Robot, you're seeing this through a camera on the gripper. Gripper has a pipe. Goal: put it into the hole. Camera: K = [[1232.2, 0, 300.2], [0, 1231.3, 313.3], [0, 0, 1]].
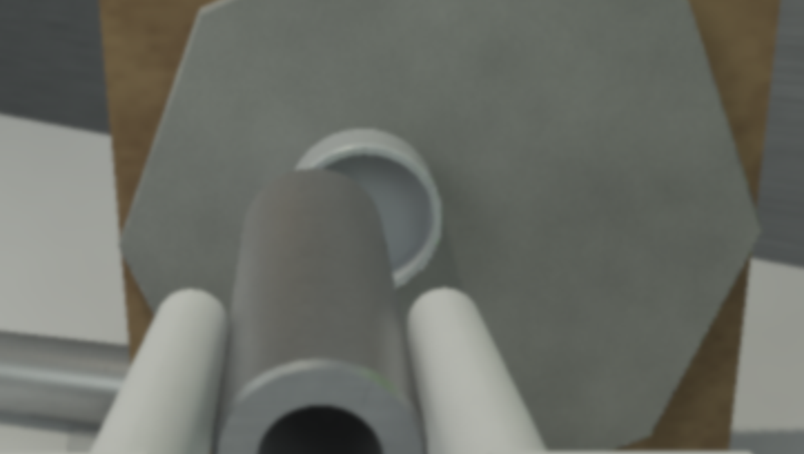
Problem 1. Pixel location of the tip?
(313, 236)
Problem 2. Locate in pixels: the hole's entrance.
(364, 222)
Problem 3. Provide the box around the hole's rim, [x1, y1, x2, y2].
[294, 154, 433, 287]
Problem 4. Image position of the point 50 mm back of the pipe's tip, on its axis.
(316, 352)
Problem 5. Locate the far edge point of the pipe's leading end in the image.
(318, 301)
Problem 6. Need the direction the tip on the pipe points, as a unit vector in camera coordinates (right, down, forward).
[0.00, -0.36, 0.93]
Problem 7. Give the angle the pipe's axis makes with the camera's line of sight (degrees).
18°
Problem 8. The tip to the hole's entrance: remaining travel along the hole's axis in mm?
43.4 mm
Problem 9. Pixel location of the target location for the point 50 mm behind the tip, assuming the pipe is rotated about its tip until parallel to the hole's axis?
(314, 354)
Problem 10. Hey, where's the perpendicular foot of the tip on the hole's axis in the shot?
(374, 297)
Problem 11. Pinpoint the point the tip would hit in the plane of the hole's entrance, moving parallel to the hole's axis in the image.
(312, 169)
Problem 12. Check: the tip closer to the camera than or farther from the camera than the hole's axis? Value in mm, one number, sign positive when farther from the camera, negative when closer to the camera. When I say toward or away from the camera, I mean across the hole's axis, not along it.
-12.0
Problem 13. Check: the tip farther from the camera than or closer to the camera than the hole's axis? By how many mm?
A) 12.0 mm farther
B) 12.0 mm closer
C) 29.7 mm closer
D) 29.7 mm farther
B
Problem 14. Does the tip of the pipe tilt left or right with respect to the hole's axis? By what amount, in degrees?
0°
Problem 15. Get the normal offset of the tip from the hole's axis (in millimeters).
15.4 mm
